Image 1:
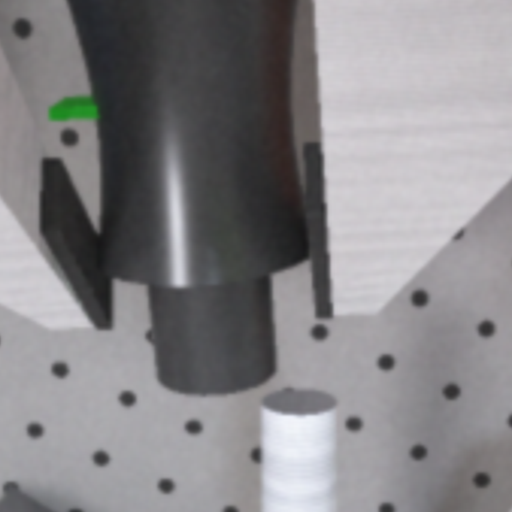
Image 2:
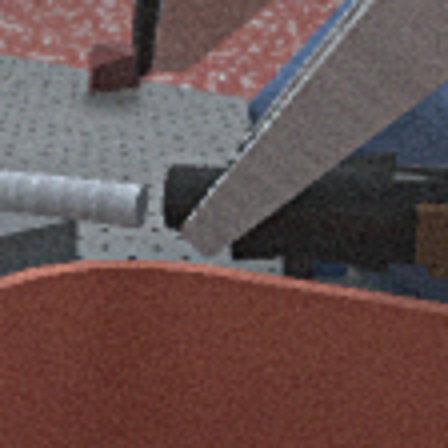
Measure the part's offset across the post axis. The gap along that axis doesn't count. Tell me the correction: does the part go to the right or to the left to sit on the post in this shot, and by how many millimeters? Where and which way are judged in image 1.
To the right, 7.6 millimeters
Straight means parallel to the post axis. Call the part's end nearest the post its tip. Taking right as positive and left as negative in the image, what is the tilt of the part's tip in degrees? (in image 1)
3°
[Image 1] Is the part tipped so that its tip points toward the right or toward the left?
Its tip points toward the right.
